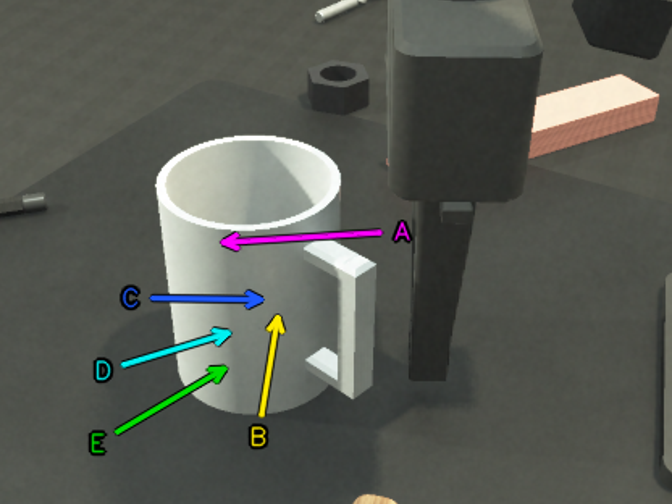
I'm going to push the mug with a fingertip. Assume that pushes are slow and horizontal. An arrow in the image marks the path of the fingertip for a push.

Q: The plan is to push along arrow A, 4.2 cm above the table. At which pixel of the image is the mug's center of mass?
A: (264, 292)

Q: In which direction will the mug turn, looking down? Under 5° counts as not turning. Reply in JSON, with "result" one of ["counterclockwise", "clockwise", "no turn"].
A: {"result": "counterclockwise"}
